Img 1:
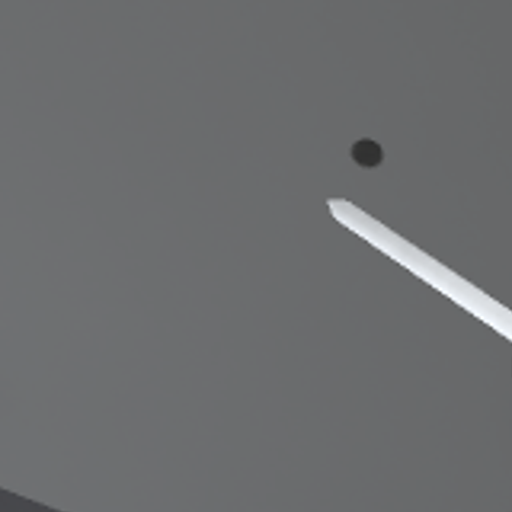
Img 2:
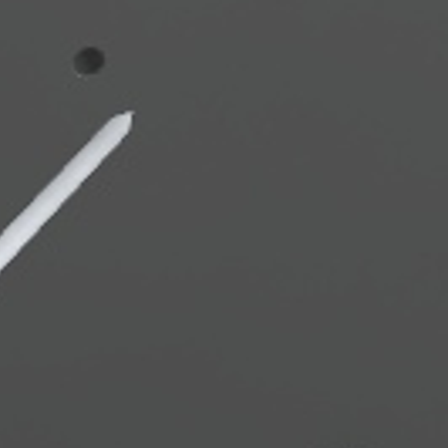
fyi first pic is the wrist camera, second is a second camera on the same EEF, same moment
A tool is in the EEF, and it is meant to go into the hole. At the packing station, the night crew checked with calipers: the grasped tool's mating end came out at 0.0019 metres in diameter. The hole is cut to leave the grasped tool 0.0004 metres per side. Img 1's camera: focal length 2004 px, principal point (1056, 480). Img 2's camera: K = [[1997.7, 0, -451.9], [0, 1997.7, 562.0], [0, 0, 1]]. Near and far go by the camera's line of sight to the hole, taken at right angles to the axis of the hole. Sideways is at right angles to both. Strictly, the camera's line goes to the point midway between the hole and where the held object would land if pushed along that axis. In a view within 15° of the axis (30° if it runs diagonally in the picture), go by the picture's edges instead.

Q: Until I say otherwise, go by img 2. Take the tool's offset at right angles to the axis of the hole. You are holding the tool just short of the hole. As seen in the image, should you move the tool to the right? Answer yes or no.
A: No
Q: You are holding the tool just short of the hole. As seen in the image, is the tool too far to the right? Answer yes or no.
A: Yes
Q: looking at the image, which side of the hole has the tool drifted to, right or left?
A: right
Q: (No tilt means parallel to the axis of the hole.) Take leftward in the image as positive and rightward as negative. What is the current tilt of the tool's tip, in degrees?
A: -30°
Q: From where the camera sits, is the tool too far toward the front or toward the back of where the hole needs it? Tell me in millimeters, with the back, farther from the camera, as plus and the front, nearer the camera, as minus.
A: +0.9 mm
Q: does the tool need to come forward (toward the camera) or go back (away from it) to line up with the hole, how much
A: forward, 0.9 mm
